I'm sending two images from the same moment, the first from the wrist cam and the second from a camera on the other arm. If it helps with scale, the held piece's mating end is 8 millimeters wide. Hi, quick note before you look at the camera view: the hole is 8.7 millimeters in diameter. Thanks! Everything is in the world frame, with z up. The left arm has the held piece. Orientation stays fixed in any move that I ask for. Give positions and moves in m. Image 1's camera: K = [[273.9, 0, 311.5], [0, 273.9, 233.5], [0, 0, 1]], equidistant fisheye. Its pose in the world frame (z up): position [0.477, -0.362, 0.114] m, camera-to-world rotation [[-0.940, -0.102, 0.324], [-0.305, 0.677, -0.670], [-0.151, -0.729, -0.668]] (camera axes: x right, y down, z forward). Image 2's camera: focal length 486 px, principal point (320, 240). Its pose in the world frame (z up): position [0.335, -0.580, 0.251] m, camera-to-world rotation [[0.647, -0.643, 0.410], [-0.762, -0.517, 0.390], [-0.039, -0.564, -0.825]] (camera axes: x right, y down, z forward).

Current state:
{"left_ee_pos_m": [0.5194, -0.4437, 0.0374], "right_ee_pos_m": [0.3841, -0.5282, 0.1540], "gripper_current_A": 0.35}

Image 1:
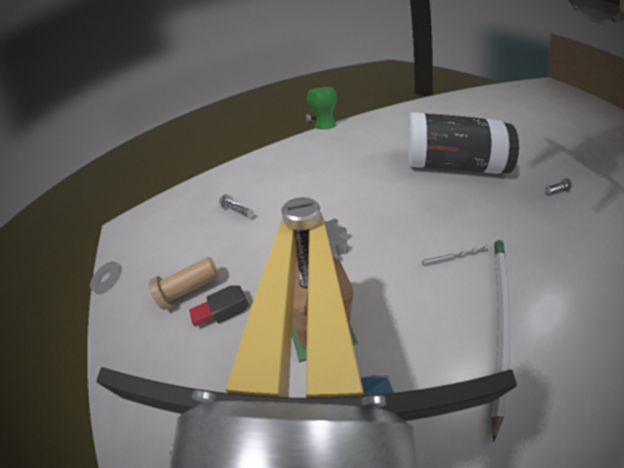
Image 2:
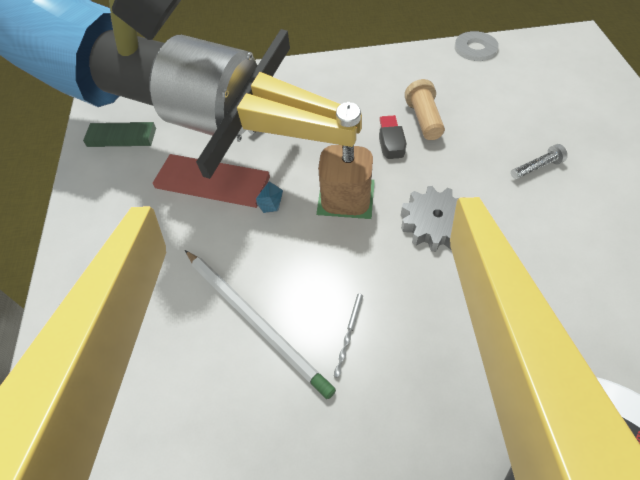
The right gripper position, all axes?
[0.3841, -0.5282, 0.1540]
